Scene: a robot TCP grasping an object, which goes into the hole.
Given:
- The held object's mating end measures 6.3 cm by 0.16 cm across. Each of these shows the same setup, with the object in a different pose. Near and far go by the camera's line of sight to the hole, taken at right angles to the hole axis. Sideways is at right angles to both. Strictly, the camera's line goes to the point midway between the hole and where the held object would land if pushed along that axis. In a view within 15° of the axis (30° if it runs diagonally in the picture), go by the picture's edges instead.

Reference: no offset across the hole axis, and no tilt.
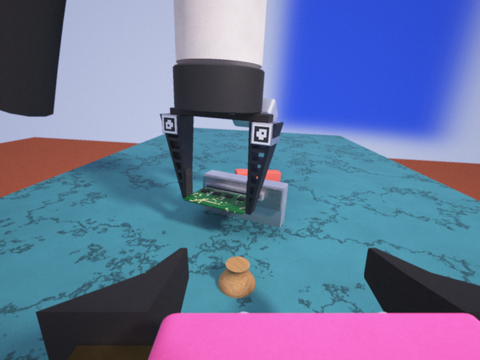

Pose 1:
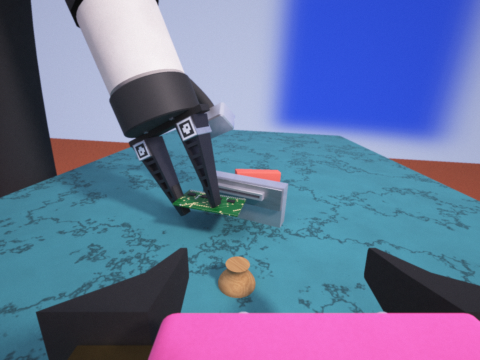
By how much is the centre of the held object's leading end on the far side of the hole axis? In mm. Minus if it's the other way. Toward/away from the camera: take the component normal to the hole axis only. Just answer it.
+10
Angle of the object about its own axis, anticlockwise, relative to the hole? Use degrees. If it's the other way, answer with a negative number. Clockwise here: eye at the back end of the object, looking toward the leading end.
-2
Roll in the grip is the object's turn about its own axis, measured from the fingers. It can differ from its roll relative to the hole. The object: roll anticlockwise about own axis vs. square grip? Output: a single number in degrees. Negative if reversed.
-29
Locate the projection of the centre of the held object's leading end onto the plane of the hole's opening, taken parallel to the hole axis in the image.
[222, 191]
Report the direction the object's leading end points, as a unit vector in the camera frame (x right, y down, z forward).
[0.22, -0.29, 0.93]

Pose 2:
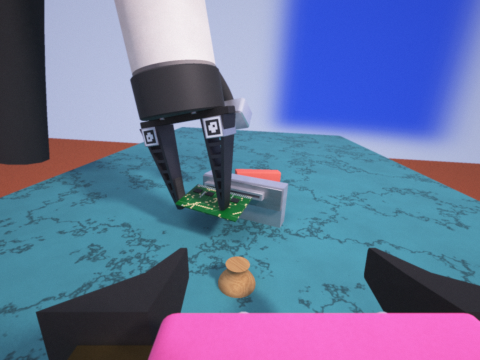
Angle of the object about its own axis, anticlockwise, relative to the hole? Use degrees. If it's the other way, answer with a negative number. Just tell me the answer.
-2
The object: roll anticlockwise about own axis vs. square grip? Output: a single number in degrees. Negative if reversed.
-15
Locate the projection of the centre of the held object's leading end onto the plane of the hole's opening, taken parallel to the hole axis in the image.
[229, 187]
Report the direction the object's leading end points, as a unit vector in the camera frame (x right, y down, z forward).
[0.40, -0.45, 0.80]

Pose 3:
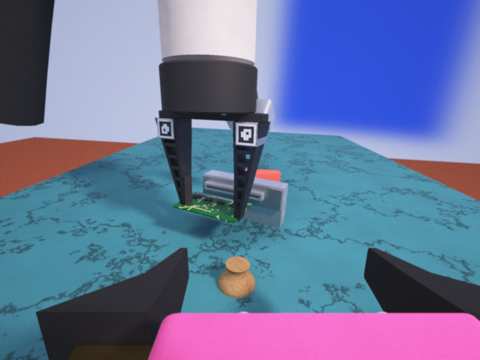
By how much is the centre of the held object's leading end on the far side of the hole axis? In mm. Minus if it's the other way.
0
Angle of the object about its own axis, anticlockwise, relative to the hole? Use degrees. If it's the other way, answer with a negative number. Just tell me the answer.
0
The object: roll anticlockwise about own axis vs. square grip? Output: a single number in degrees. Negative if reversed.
-2
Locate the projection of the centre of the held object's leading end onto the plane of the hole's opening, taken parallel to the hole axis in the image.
[231, 192]
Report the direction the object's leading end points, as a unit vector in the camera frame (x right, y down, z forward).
[0.41, -0.28, 0.87]

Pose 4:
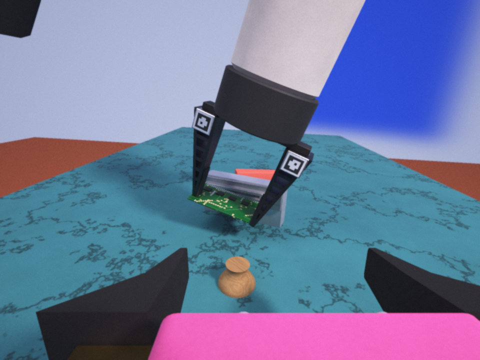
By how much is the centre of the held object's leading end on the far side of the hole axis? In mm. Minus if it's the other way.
-2
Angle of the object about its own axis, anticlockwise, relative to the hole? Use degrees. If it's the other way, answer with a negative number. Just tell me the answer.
-12
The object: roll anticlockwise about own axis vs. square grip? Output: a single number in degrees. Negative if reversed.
+7
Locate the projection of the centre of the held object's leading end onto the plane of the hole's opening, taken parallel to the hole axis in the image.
[234, 191]
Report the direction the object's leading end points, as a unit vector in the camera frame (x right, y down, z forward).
[0.33, -0.35, 0.88]

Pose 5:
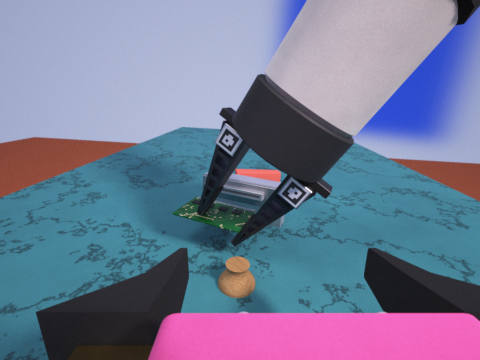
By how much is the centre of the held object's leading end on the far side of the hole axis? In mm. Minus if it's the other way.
-4
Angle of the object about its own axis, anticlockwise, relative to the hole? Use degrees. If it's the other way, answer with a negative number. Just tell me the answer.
-1
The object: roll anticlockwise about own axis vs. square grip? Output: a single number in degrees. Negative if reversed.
+30
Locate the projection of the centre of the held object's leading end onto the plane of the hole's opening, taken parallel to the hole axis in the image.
[237, 193]
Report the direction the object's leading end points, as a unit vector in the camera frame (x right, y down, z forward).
[0.38, -0.31, 0.87]

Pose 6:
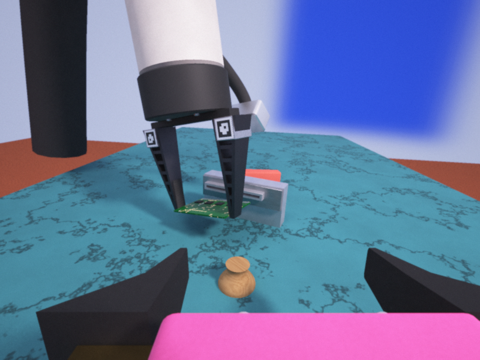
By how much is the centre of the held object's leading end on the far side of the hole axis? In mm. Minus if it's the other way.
+2
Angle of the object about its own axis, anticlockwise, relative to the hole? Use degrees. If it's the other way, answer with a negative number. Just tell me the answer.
+12
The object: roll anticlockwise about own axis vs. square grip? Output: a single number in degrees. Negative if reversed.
0
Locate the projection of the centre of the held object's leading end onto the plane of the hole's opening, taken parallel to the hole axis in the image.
[232, 194]
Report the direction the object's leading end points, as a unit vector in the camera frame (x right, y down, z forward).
[0.56, -0.24, 0.79]
